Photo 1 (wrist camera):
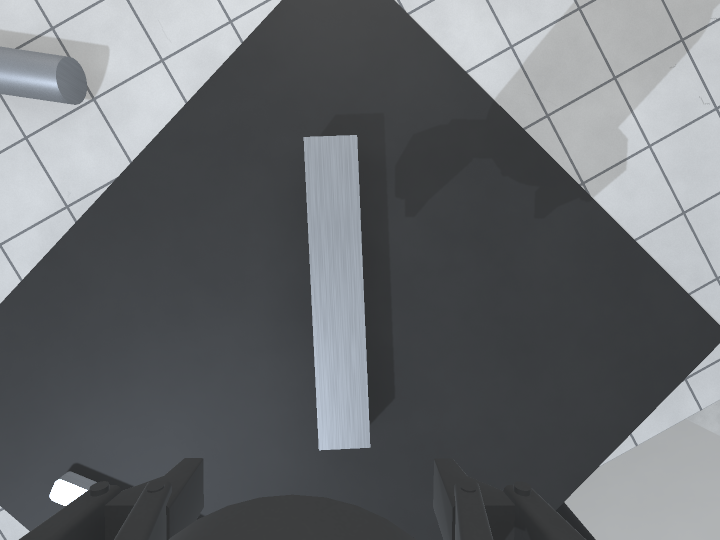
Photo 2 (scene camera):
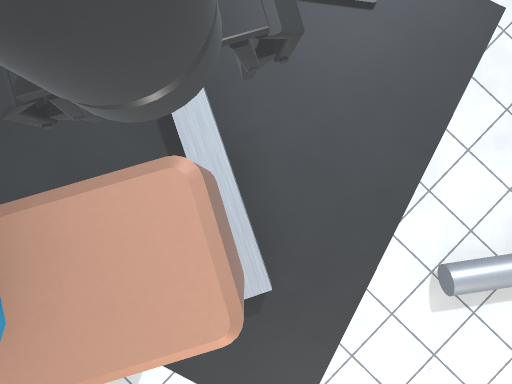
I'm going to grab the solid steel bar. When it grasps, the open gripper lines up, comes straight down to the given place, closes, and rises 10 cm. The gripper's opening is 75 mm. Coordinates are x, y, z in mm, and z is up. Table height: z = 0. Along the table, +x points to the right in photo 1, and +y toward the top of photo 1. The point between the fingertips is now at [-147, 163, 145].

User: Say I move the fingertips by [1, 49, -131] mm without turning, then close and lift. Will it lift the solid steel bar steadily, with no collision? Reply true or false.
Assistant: true

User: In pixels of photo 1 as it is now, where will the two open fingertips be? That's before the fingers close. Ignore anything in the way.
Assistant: [279, 291] and [395, 292]

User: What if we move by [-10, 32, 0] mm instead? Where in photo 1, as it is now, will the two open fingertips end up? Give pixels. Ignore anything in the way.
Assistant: [170, 387] and [403, 388]

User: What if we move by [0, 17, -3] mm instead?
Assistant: [205, 427] and [432, 428]

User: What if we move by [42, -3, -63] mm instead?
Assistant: [339, 413] and [492, 414]

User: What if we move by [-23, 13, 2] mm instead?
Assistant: [129, 447] and [364, 447]

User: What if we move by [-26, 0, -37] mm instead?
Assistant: [174, 432] and [354, 432]

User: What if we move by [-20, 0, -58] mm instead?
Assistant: [206, 411] and [366, 412]

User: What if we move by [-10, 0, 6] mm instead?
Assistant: [164, 494] and [405, 494]

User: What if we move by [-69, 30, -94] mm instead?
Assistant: [140, 334] and [276, 335]
